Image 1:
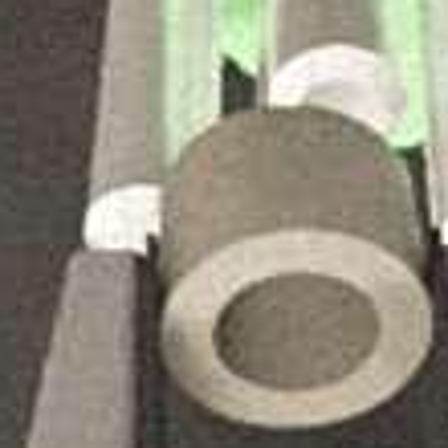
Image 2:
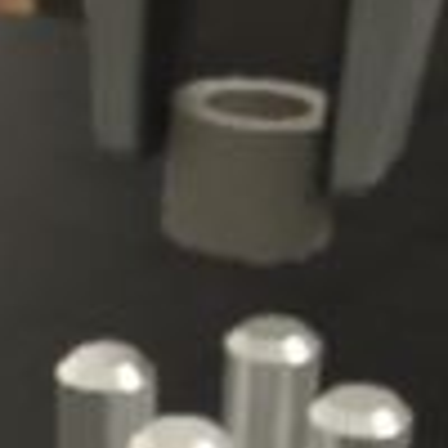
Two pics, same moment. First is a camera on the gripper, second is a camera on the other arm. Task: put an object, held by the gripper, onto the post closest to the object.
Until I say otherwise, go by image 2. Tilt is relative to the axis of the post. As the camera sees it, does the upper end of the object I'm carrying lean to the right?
Yes

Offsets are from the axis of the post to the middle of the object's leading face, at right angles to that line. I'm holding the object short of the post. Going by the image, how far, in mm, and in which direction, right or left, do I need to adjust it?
4.0 mm, right

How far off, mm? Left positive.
4.0 mm

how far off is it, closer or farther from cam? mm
farther, 1.5 mm

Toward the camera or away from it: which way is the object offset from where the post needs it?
Away

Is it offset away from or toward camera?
Away
